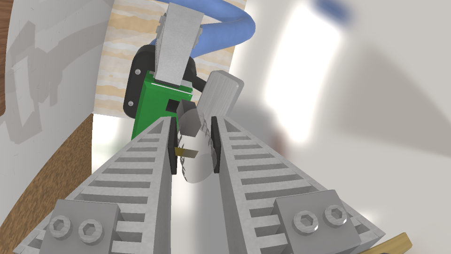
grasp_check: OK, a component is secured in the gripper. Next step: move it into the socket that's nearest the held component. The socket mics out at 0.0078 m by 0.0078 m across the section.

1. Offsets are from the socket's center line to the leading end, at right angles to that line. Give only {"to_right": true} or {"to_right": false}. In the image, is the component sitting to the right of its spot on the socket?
{"to_right": true}

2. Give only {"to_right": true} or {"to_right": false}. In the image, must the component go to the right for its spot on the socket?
{"to_right": false}

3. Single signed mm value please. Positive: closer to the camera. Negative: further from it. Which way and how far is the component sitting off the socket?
9.4

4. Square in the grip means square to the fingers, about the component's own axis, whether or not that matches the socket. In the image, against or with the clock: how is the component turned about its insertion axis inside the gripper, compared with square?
with the clock

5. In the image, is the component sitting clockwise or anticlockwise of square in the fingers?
clockwise

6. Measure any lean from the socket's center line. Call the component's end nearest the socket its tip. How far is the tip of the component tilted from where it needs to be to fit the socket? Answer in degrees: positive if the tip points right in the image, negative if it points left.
-6°

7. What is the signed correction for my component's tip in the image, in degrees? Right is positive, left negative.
6°

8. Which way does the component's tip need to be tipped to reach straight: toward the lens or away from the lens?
Away from the lens, by 4°.

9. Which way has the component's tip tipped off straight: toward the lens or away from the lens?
Toward the lens, by 4°.
